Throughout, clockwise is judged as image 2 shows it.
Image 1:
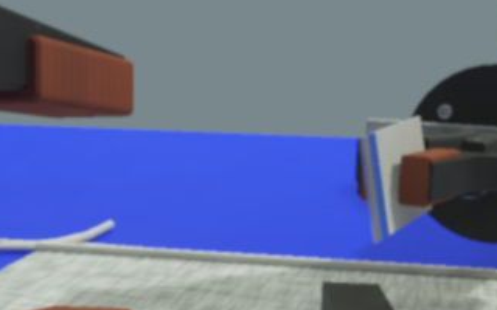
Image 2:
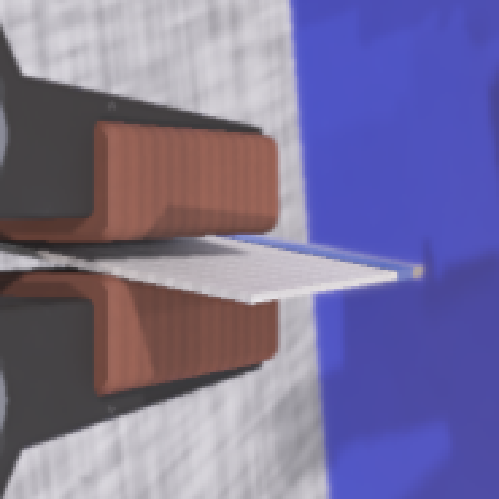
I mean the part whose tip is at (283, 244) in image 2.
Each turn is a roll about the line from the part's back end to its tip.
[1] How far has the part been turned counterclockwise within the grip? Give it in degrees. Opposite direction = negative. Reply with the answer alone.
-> -10
